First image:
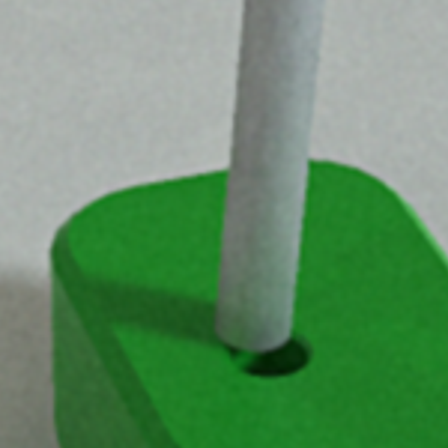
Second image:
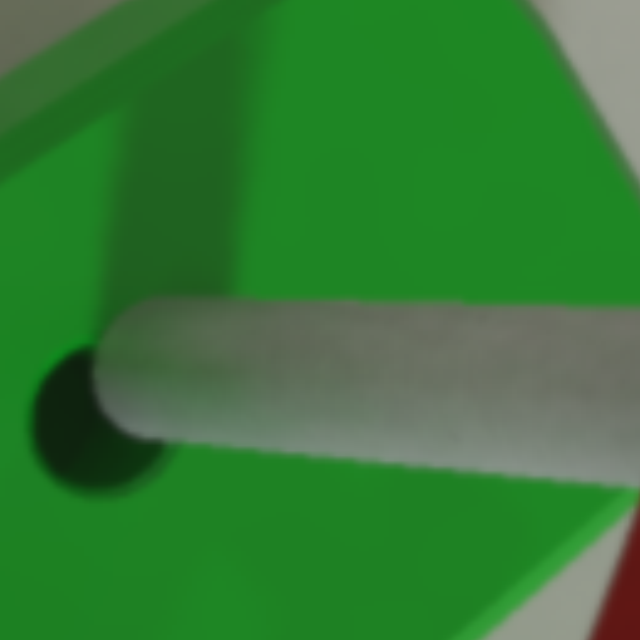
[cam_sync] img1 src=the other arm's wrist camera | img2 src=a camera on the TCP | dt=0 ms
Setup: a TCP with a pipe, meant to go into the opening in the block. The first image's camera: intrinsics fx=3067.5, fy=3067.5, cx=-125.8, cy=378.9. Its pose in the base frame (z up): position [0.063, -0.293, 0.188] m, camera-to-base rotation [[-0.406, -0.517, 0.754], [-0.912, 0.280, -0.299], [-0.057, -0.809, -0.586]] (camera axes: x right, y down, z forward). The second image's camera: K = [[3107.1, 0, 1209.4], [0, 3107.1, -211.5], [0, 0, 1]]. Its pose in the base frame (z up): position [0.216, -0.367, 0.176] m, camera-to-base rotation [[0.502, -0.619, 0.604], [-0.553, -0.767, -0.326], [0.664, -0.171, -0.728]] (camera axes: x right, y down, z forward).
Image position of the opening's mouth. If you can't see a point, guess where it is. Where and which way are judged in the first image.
[268, 351]
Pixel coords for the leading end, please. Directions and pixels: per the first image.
[252, 328]
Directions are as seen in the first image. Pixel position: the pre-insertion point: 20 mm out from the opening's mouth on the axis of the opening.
[272, 166]
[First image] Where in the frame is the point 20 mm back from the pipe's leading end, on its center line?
[270, 144]
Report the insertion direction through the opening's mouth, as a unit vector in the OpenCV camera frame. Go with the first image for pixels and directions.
[0.06, 0.81, 0.59]
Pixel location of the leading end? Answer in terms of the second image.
[162, 367]
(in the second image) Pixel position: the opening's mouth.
[107, 415]
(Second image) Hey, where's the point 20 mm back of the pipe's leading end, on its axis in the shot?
[354, 379]
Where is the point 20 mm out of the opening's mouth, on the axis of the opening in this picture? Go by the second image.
[290, 404]
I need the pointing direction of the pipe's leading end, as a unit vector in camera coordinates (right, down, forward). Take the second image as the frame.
[-0.68, 0.11, 0.73]
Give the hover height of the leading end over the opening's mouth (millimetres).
0 mm
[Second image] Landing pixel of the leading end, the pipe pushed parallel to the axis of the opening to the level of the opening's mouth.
[159, 367]
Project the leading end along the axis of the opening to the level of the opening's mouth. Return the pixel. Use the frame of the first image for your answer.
[252, 332]
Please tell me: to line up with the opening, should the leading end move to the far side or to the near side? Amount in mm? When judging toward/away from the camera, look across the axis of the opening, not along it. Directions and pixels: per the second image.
near side, 3 mm
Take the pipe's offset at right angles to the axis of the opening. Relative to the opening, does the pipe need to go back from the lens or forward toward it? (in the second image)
Forward toward the lens, 3 mm.
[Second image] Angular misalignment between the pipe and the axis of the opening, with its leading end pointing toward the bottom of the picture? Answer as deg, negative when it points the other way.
-4
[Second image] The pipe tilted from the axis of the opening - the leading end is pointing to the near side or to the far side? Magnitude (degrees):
near side, 1°
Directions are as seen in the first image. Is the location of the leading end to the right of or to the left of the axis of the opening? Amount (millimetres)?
left, 2 mm
